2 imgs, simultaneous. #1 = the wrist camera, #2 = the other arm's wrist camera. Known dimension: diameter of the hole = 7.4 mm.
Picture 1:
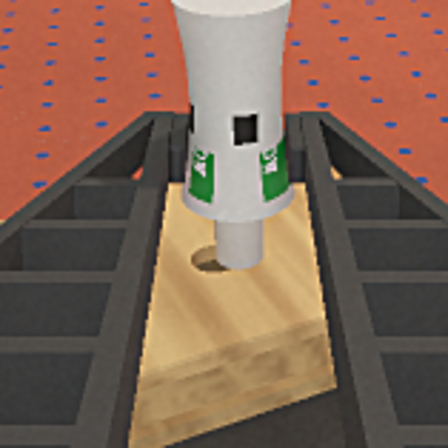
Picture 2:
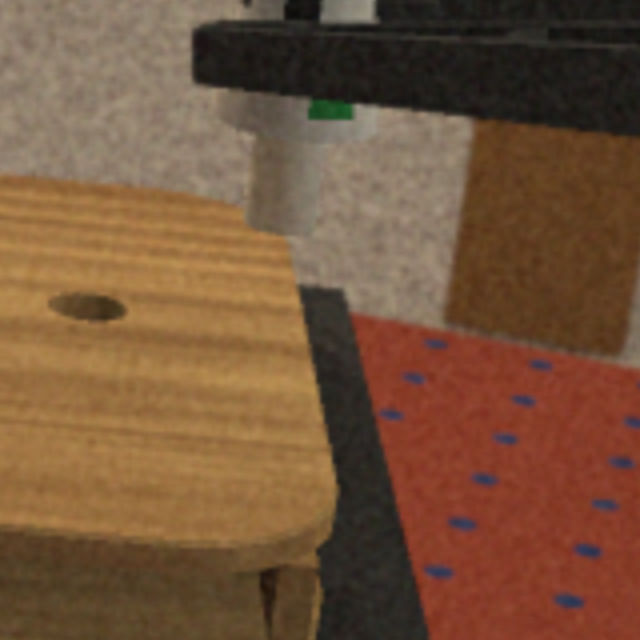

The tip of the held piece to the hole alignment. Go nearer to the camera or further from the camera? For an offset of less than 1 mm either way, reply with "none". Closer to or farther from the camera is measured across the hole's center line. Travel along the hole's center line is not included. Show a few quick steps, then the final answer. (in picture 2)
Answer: Picture 2: tip at (278, 224), hole at (87, 307)
Picture 1: tip at (239, 256), hole at (215, 258)
Let g be the gap along the axis, d the offset away from picture 2's camera, and s the offset to the right in picture 2
s ≈ 16.3 mm
In picture 2 it looks 9.1 mm out along the axis: 0.94 g + 0.34 d - 0.01 s = 9.1
In picture 1 it looks 3.3 mm across the axis (right is positive): 0.95 d + 0.31 s = 3.3
Solving: g = 10.5 mm, d = -1.8 mm
So: Further
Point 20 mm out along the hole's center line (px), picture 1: (209, 139)
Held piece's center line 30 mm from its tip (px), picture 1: (233, 50)
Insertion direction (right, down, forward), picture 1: [0.04, 0.94, 0.34]
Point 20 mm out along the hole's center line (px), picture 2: (109, 97)
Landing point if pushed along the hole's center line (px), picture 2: (264, 334)
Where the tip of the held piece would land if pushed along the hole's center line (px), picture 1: (242, 322)
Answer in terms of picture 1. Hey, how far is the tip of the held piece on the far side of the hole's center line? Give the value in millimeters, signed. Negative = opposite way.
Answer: -16.0
